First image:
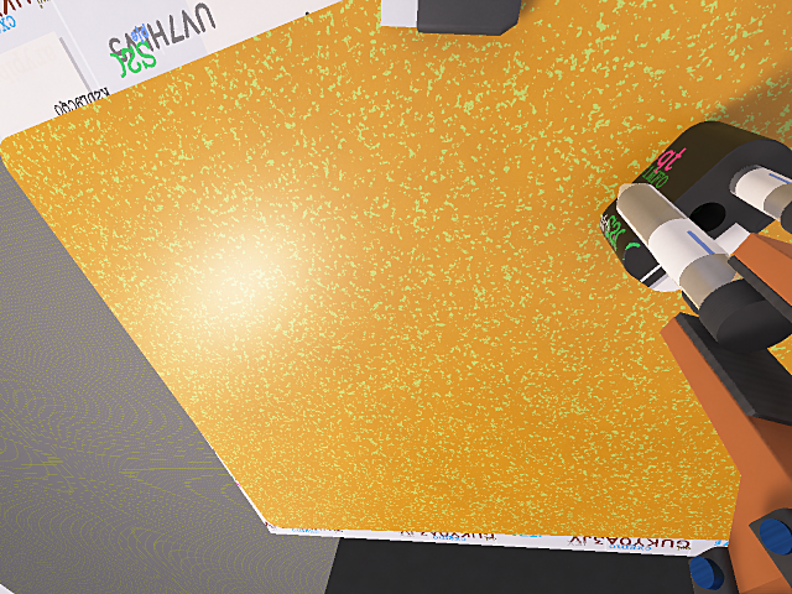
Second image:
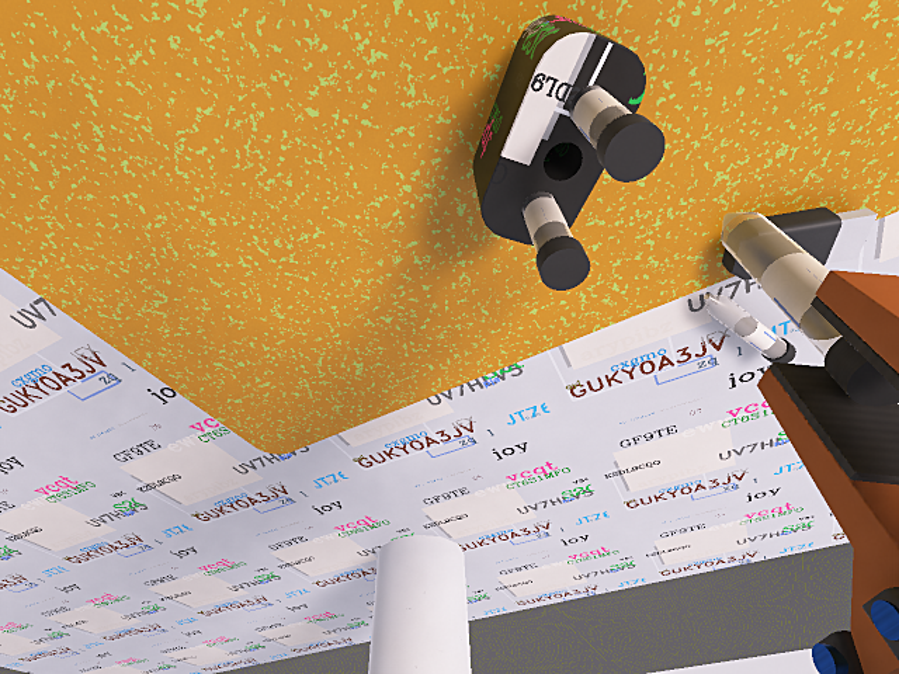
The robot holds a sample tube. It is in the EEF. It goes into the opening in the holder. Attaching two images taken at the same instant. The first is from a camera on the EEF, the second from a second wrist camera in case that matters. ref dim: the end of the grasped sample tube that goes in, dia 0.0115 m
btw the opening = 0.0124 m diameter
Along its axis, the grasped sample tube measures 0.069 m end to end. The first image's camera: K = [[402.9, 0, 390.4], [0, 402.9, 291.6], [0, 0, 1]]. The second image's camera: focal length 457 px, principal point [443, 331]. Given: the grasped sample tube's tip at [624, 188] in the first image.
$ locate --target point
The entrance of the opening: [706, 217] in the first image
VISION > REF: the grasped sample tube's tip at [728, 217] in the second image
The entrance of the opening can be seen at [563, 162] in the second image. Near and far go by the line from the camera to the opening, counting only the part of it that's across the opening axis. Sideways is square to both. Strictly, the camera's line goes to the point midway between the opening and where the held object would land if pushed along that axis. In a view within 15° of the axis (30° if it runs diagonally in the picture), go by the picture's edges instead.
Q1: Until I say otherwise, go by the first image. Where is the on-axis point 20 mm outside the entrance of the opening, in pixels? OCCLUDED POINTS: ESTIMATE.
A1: [734, 238]
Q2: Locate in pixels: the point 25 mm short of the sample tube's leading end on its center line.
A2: [657, 222]
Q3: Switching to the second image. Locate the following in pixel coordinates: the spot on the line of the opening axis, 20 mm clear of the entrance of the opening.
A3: [578, 187]
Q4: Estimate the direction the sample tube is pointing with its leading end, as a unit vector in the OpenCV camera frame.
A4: [0.09, -0.60, 0.80]
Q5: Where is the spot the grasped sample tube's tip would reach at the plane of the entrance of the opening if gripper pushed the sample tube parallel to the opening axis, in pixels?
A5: [691, 183]
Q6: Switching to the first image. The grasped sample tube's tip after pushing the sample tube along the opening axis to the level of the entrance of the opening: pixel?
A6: [604, 168]
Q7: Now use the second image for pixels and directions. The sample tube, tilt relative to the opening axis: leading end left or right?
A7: right
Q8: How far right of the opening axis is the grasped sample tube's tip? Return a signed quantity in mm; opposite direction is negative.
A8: 23.9
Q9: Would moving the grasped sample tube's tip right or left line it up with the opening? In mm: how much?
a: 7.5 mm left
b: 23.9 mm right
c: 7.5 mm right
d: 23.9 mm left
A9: d
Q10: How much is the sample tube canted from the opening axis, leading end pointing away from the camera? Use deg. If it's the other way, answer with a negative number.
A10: 7
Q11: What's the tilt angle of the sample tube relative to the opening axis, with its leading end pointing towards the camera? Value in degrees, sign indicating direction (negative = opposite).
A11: -7
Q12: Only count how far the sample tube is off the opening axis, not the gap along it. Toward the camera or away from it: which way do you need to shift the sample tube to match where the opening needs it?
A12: Toward
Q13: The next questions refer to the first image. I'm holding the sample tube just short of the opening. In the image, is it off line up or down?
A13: up
